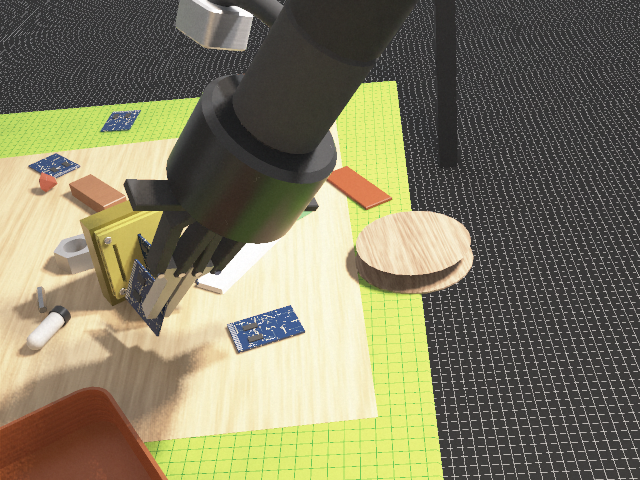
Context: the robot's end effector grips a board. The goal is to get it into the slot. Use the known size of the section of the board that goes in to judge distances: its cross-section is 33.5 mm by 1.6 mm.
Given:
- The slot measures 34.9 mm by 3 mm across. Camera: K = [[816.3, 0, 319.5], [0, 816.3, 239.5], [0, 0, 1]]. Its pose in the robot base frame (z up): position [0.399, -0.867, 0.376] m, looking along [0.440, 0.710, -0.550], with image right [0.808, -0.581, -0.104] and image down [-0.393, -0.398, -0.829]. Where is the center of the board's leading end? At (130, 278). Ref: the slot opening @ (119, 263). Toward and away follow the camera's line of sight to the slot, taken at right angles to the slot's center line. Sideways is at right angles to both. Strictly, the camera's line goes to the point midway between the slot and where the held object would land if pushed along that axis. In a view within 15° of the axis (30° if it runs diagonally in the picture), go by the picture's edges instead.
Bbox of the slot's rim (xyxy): [112, 243, 127, 283]
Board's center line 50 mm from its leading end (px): (163, 316)
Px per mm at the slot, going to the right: 1.4
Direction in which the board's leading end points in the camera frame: [-0.60, -0.50, 0.62]
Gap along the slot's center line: 24.3 mm
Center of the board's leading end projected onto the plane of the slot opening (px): (117, 264)
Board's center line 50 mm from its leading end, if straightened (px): (161, 309)

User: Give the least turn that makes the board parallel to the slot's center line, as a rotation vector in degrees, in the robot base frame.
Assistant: [-8, 0, -1]

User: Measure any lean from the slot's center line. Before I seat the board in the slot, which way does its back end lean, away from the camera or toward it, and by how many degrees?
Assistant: Away from the camera, by 7 degrees.

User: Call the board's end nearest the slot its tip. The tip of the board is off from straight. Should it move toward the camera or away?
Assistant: away

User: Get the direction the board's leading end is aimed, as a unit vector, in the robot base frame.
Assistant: [-0.01, 0.99, 0.14]

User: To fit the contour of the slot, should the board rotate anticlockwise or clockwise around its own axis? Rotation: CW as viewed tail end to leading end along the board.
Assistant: Anticlockwise

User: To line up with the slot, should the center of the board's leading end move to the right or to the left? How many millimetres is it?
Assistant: Right, 1.9 mm

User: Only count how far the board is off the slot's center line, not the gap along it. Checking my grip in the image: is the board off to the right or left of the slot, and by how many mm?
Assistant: Left, 1.9 mm
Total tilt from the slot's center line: 8°
